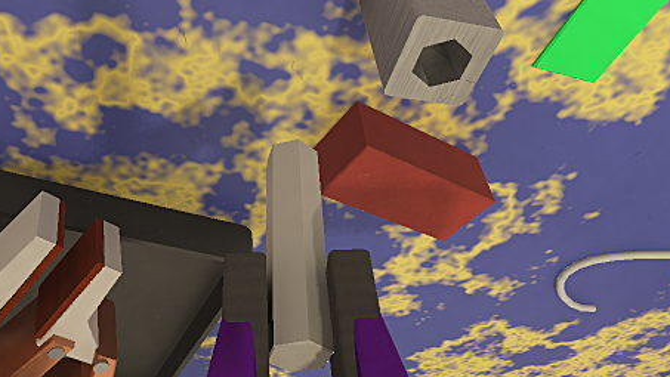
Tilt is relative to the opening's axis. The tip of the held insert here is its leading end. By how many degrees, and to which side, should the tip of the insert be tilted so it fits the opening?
2° to the left

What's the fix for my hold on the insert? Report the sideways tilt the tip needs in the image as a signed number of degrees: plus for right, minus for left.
-2°

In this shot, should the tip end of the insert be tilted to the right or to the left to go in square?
It should be tilted to the left.

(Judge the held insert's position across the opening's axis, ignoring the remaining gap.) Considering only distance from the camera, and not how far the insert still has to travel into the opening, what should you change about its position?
Move it closer to the camera

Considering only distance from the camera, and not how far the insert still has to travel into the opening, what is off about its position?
It is too far from the camera

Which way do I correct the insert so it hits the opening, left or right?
right
